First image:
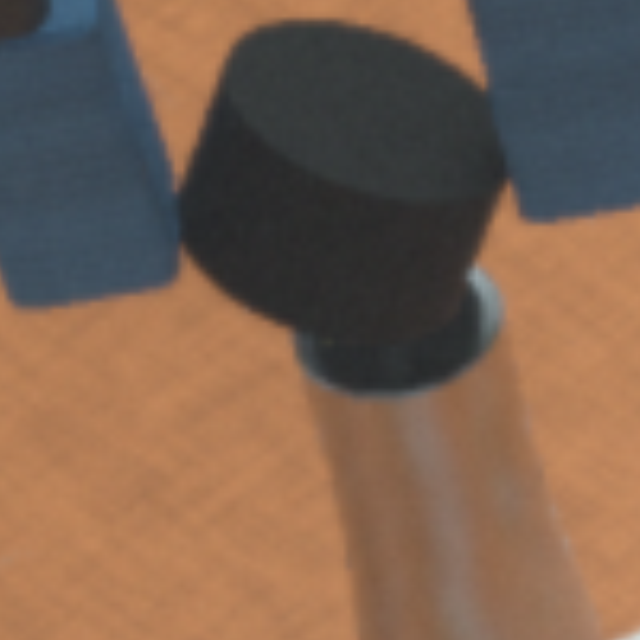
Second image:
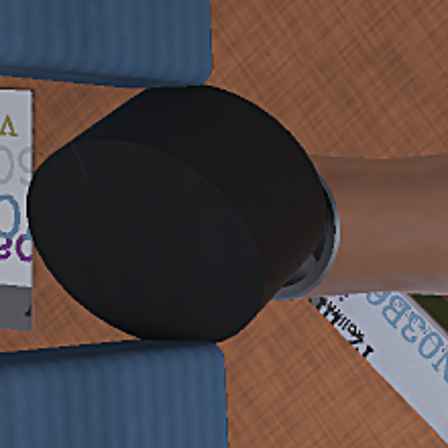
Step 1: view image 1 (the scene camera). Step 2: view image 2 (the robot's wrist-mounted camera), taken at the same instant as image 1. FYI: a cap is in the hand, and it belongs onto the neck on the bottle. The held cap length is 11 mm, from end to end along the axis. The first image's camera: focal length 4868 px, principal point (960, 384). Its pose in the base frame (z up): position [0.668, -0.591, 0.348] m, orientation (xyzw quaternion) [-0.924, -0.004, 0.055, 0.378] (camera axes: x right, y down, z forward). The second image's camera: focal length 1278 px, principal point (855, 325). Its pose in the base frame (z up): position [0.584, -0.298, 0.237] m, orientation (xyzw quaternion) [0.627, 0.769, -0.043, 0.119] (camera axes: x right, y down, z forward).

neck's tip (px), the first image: (397, 321)
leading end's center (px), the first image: (317, 253)
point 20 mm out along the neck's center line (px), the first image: (337, 86)
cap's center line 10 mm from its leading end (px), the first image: (365, 125)
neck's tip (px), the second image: (273, 227)
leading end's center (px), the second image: (219, 183)
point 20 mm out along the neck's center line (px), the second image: (94, 229)
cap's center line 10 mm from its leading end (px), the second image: (155, 240)
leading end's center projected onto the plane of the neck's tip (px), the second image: (272, 185)
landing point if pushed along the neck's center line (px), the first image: (337, 330)

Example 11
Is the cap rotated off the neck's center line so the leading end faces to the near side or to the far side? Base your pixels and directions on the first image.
near side

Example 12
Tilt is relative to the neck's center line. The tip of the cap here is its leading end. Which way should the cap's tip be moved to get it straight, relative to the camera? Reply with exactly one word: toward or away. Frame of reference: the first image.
away

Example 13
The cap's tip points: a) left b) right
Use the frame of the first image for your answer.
a

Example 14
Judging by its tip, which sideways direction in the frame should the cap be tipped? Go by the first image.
Right
